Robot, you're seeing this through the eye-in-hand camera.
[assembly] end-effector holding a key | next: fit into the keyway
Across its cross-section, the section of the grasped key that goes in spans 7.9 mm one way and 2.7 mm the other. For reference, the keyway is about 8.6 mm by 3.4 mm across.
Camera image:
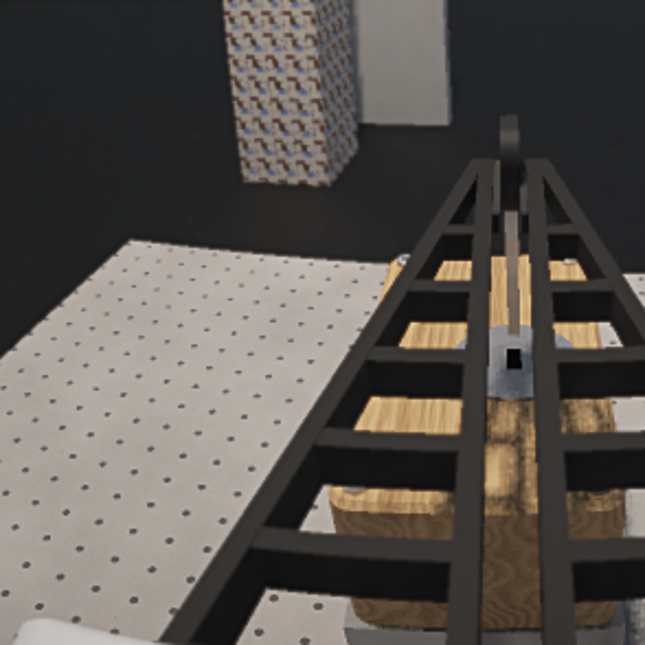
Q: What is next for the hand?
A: It's lined up and straight, so guide it straight in.
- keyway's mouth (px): (514, 359)
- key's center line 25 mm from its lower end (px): (512, 240)
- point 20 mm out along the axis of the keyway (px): (512, 287)
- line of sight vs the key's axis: 55.8°
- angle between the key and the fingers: 96.3°
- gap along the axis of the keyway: 7.0 mm
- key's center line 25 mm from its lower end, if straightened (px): (512, 240)
